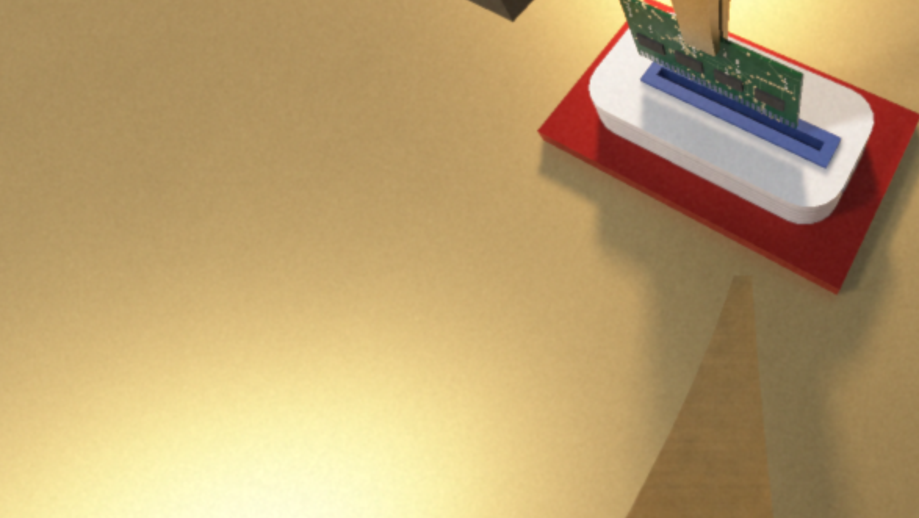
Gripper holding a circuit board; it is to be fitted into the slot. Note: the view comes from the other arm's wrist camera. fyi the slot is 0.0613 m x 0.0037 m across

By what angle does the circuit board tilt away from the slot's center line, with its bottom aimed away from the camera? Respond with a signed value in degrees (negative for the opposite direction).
4
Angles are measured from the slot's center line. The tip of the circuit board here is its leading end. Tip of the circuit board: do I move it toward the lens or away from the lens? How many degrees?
Toward the lens, 4°
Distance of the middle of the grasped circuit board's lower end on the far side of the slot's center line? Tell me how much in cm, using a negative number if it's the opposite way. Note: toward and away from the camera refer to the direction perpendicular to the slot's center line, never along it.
0.47
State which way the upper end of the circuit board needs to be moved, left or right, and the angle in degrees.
Right, 2 degrees
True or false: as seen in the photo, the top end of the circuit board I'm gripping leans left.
True
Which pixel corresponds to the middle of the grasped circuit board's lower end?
x=715, y=89
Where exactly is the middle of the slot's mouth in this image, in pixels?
x=737, y=107
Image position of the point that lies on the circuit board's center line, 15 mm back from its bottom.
x=711, y=64
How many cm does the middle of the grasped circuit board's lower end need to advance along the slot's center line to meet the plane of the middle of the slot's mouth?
0.45 cm
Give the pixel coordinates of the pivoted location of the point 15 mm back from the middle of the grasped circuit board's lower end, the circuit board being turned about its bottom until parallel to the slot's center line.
x=713, y=62
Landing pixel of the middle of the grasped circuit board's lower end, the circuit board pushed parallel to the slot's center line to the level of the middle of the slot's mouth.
x=716, y=96
